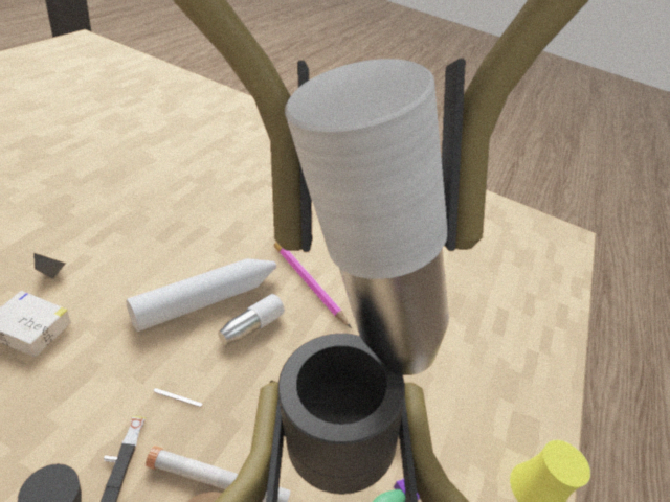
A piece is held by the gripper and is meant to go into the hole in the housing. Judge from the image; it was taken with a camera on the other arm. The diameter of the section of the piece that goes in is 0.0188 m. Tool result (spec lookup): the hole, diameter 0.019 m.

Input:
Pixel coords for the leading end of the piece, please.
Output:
(408,351)
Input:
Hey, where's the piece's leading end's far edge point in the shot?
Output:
(408,328)
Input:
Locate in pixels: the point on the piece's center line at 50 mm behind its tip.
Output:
(369,153)
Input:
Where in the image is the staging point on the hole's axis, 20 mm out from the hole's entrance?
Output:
(341,320)
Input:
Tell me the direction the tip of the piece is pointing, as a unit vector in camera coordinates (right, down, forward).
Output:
[0.22, 0.73, 0.65]
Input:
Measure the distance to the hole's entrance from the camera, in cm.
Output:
10.5 cm
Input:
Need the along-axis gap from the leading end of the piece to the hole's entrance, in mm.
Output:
1.4 mm
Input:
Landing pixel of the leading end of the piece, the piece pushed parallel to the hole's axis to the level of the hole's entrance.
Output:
(407,355)
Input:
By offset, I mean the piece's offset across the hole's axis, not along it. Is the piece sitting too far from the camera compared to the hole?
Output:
Yes
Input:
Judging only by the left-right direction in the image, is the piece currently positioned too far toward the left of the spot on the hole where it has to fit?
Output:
No
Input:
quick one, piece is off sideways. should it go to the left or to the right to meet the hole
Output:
to the left
